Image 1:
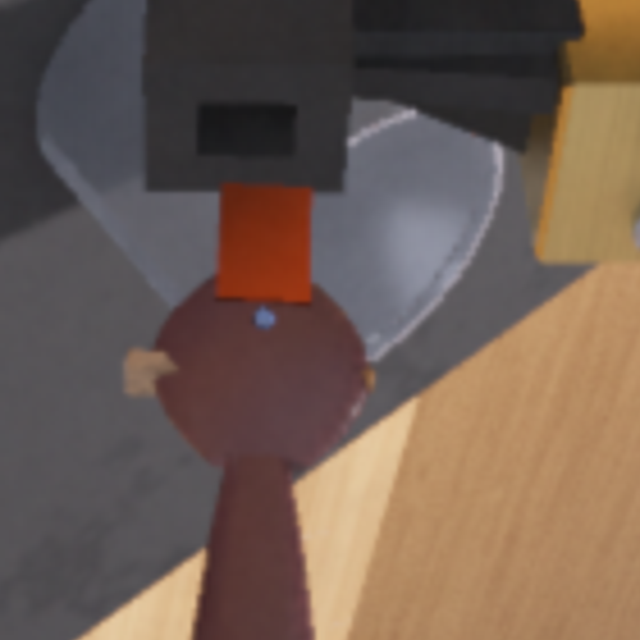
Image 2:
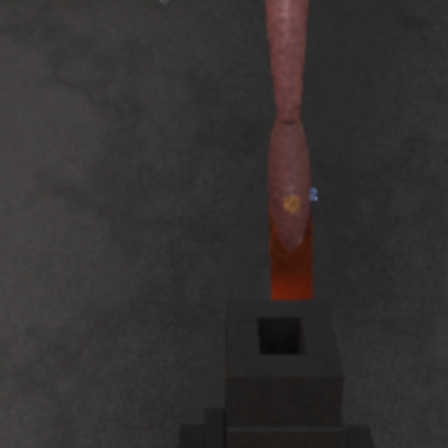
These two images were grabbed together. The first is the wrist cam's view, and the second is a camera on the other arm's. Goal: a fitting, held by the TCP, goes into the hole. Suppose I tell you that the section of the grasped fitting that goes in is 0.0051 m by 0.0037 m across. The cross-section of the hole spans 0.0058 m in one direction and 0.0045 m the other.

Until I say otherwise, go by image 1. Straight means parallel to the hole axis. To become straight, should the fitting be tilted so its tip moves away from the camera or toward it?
It should be tilted so its tip moves away from the camera.
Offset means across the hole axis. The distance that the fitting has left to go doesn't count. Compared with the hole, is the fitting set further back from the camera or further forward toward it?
Further forward
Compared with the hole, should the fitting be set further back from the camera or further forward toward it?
Further back
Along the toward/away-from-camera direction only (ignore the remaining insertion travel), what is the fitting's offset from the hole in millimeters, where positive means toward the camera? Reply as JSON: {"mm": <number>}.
{"mm": 0.6}
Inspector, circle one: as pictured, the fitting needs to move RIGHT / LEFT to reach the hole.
Left
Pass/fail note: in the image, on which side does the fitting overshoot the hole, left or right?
Right
